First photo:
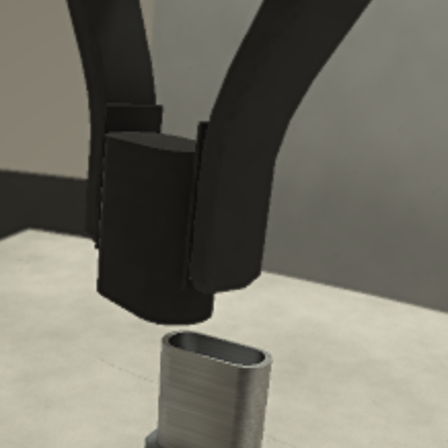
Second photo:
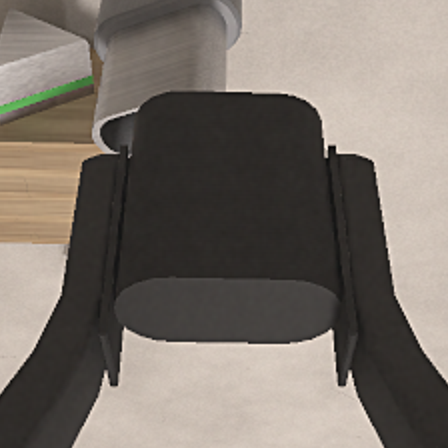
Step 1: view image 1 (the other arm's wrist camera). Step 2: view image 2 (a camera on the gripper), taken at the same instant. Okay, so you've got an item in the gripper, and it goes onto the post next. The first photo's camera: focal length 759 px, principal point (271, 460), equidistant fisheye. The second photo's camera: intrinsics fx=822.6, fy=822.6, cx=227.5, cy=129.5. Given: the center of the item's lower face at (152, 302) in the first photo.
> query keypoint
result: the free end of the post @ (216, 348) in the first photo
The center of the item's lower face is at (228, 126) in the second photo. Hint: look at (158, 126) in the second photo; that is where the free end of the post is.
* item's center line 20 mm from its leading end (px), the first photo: (163, 169)
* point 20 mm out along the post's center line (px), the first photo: (227, 217)
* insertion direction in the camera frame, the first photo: [-0.11, 0.84, 0.52]
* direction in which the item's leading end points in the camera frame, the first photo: [-0.13, 0.86, 0.50]
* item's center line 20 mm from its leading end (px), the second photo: (228, 275)
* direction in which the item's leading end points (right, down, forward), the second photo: [0.00, -0.73, 0.68]
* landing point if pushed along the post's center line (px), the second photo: (228, 94)
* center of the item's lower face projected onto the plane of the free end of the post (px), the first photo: (151, 335)
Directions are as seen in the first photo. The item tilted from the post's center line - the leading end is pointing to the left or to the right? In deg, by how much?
left, 1 deg
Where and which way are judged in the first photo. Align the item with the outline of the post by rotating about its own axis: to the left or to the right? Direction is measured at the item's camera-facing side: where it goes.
right
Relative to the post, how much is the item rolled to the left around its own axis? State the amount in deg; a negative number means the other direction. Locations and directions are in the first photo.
+25
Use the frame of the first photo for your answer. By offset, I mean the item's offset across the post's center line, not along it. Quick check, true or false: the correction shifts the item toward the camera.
True
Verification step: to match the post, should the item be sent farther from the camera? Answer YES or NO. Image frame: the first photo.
NO
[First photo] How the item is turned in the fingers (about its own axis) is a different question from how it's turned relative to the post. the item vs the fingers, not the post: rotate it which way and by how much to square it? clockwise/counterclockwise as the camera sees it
counterclockwise, 2°
